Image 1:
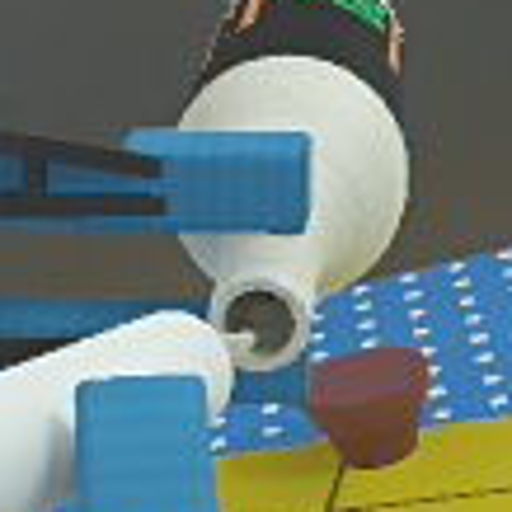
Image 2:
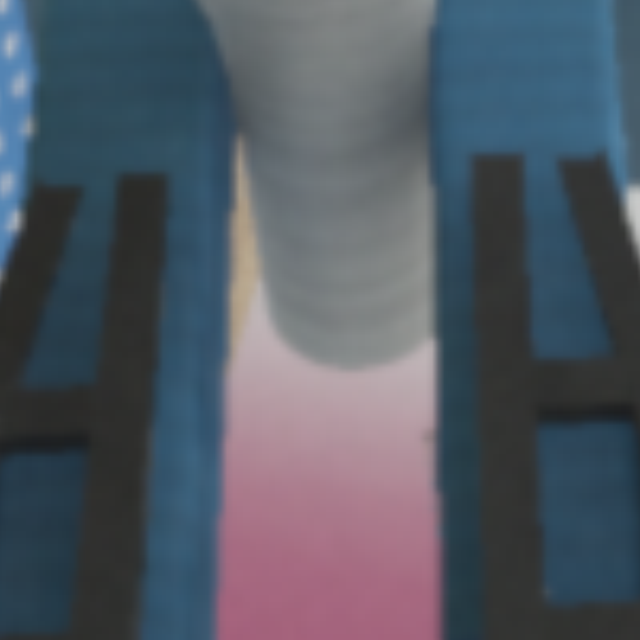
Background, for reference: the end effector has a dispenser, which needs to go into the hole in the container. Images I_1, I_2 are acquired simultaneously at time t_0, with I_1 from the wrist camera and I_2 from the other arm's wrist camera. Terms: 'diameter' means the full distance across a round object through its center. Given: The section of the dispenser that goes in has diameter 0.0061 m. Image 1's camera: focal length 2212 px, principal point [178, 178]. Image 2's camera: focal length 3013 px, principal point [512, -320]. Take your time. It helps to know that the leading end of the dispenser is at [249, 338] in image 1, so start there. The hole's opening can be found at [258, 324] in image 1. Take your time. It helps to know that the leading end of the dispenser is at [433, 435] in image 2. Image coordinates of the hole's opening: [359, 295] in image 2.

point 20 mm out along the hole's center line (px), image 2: [384, 499]

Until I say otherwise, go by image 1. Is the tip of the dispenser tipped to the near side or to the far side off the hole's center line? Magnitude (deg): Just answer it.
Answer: 7° to the far side

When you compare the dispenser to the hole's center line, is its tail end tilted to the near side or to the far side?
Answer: near side
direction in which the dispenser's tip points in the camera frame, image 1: [0.35, -0.08, 0.93]
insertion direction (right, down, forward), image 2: [-0.04, -0.74, -0.68]
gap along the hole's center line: 13.7 mm

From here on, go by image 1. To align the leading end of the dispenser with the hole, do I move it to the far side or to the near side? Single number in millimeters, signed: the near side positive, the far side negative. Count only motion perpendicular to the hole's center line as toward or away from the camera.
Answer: -3.2

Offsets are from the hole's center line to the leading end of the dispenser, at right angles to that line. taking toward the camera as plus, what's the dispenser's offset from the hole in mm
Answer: +3.2 mm
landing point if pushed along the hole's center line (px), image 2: [419, 292]

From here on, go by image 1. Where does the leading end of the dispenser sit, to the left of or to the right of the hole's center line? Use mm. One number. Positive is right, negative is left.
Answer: -0.6
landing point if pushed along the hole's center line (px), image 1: [258, 293]
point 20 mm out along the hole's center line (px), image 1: [244, 395]
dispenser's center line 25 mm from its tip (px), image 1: [151, 383]

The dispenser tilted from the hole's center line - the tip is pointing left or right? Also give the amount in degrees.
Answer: 16° right

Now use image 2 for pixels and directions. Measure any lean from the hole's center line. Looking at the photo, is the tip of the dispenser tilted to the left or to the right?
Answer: To the left.

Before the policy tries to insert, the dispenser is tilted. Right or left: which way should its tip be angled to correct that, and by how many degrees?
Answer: Right, 8 degrees

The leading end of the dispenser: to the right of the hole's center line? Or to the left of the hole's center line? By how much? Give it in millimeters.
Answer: 3.2 mm right
